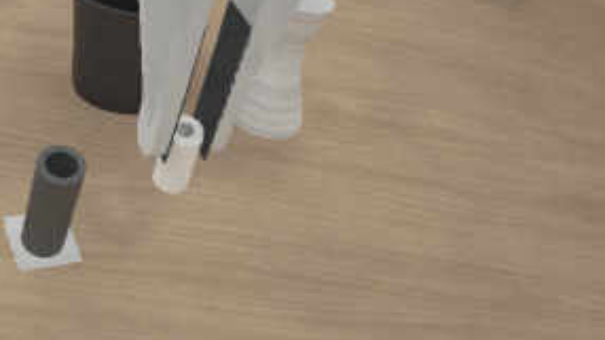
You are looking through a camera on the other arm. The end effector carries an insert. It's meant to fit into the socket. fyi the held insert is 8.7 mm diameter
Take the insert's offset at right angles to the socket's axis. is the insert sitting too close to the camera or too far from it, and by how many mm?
too close to the camera, 5.2 mm
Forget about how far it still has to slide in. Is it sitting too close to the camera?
Yes
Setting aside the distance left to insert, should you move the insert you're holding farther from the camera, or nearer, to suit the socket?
Farther
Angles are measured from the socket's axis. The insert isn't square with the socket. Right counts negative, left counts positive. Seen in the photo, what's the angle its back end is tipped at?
4.9°
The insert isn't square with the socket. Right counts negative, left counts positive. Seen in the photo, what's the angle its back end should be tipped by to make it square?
-4.9°
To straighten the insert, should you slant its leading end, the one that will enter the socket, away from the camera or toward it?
toward
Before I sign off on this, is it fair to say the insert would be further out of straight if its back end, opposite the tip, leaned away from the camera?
No
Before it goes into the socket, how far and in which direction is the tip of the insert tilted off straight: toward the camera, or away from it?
5.1° away from the camera
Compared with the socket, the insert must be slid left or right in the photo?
Left
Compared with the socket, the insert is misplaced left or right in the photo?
Right
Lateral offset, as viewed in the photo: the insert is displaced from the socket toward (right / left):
Right
